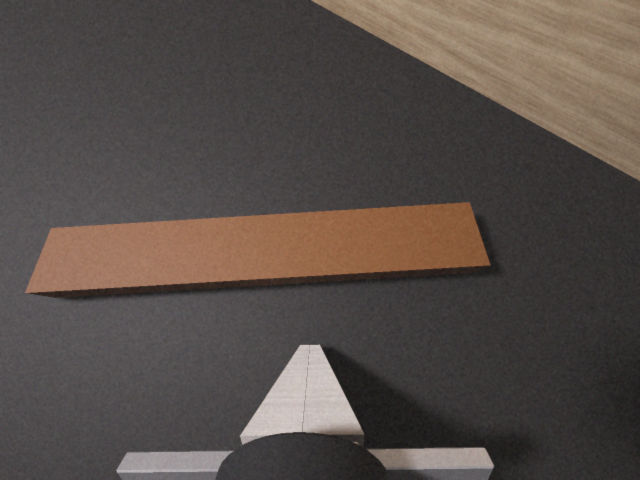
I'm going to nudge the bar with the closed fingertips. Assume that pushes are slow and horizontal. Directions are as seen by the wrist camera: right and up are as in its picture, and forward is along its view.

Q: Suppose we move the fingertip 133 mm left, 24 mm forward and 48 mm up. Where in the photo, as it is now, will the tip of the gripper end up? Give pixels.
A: [107, 258]

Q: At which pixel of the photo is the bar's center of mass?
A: [261, 250]

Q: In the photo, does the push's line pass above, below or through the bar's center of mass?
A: Below it

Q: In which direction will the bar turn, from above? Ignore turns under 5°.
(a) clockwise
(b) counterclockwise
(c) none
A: a
